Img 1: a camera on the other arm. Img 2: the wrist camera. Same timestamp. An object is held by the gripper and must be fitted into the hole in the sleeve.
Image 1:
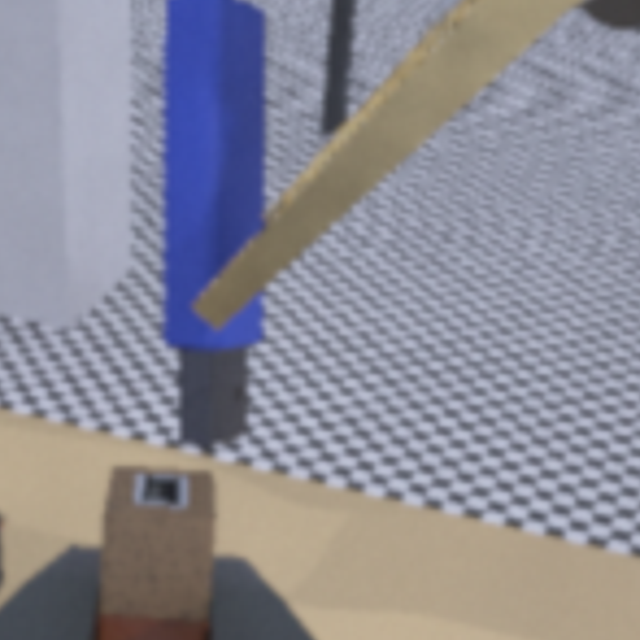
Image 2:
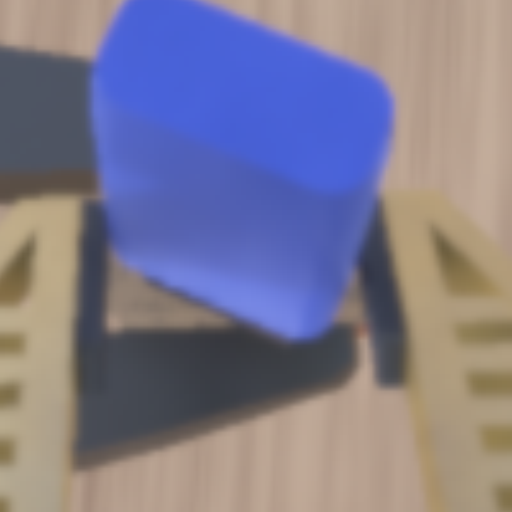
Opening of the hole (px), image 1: (161, 489)
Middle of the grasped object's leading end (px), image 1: (213, 441)
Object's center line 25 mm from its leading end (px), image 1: (215, 237)
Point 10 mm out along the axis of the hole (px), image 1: (167, 412)
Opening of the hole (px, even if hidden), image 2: (232, 222)
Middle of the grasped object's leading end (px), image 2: (227, 288)
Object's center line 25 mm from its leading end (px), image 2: (233, 209)
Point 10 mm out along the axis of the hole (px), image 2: (222, 200)
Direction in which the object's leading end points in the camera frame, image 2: [0.00, 0.40, 0.92]
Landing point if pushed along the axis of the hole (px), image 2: (234, 299)
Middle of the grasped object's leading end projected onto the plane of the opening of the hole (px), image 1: (209, 493)
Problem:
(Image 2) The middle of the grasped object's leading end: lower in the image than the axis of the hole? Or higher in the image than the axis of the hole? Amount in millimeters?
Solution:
6.1 mm lower
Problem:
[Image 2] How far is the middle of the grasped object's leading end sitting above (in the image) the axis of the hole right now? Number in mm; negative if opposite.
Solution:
-6.1
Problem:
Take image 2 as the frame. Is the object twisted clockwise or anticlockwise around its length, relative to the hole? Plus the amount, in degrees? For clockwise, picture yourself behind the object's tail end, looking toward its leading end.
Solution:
25.0 degrees clockwise
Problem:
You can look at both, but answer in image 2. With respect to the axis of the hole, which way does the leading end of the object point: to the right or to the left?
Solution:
Left
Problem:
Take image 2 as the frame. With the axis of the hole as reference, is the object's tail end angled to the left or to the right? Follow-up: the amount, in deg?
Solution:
5.4 degrees right
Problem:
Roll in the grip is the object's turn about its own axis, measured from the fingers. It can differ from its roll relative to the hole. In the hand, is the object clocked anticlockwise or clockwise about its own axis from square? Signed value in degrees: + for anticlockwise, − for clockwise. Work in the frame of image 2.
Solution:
-25.0
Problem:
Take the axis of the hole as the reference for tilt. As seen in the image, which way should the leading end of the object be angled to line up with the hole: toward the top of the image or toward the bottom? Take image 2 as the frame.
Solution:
top
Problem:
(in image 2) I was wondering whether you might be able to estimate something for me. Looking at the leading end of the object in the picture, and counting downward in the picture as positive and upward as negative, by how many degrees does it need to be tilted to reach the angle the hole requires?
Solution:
-4.0°
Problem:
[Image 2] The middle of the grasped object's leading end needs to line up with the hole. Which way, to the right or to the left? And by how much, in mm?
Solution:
0.1 mm left
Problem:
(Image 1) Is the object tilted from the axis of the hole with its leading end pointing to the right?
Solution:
Yes
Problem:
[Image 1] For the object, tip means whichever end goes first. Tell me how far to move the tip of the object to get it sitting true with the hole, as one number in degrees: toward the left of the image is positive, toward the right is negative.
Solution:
3.9°
